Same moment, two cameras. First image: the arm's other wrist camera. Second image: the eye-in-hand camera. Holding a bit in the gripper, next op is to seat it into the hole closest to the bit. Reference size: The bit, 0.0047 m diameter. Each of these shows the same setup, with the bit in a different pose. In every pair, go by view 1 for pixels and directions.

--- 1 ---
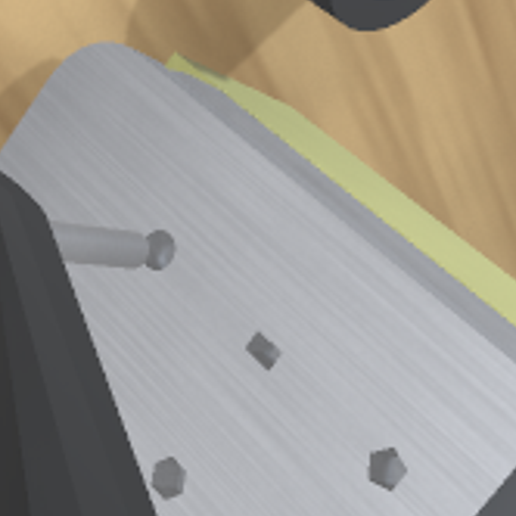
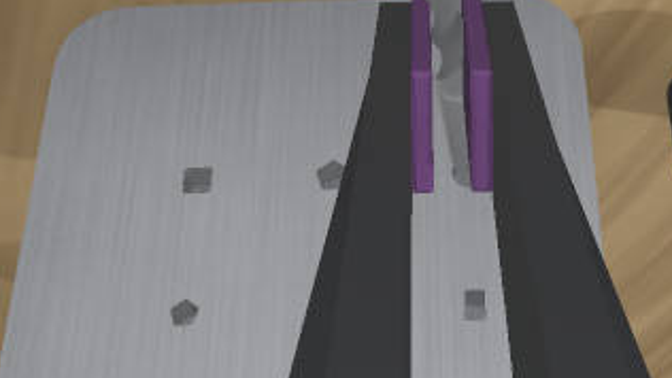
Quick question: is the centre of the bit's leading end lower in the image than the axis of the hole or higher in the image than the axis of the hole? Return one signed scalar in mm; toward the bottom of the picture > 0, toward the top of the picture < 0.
0.8
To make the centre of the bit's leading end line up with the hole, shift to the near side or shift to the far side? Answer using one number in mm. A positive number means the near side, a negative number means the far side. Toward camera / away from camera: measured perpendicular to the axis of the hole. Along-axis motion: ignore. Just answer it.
-1.5
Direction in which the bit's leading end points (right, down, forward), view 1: [0.63, 0.15, 0.76]

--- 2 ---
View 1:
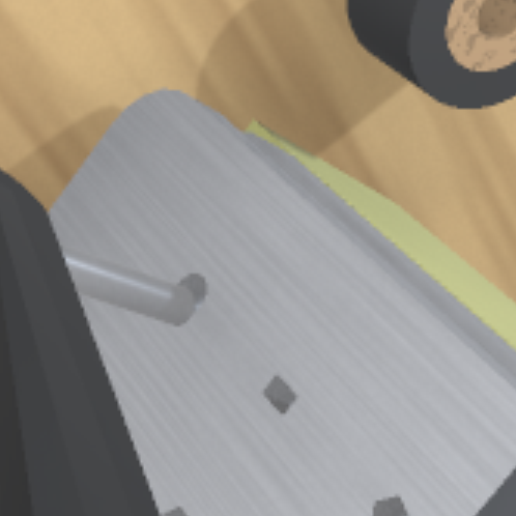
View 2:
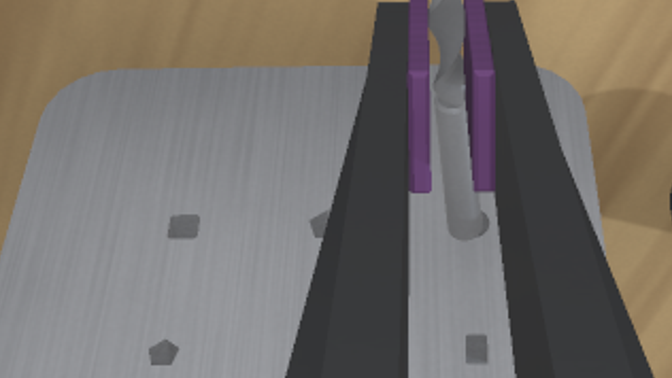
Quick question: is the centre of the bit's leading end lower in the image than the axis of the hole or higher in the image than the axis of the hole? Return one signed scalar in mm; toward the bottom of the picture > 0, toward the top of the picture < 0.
1.9
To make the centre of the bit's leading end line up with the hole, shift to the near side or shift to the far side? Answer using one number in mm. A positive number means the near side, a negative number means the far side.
-3.0
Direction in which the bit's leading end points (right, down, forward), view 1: [0.77, 0.32, 0.55]
